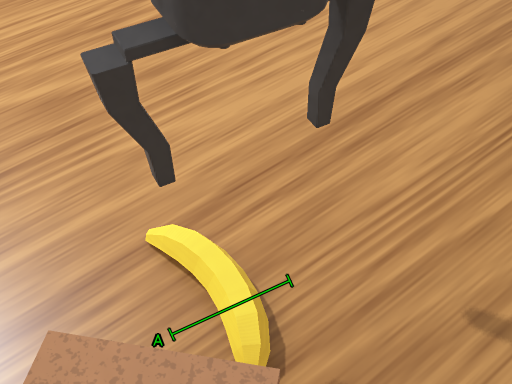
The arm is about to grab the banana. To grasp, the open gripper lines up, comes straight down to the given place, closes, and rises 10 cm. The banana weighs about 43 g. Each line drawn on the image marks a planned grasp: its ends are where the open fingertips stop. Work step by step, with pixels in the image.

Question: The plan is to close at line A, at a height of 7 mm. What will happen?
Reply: Open fingertips: (171, 334) and (289, 280)
Way in: clear.
The fingers overlap it by 15 mm from their tips.
Width at the pads: 27 mm
Once gripped, the pads press on it about 5° from head-on.
Weight: about 43 g
Center of mass: (218, 284), 18 mm horizontally from the middle of where it's gripped
The pads can hold that.
Answer: It's held firmly, and lifts cleanly.
